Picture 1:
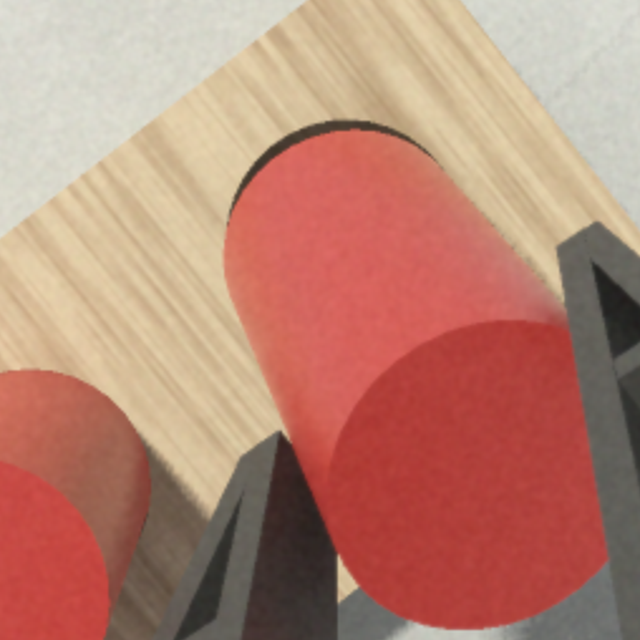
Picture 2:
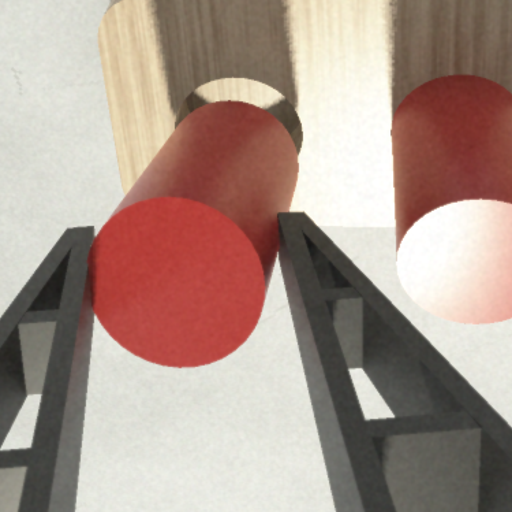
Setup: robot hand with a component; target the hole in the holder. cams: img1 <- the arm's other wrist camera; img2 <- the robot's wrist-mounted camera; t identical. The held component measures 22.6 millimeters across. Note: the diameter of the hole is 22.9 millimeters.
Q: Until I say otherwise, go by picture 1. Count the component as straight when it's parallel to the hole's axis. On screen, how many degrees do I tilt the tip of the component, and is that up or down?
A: 12°, down

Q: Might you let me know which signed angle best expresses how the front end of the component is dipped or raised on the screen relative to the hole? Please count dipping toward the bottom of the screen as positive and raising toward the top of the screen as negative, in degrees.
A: -12°

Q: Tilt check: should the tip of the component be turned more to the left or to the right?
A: right
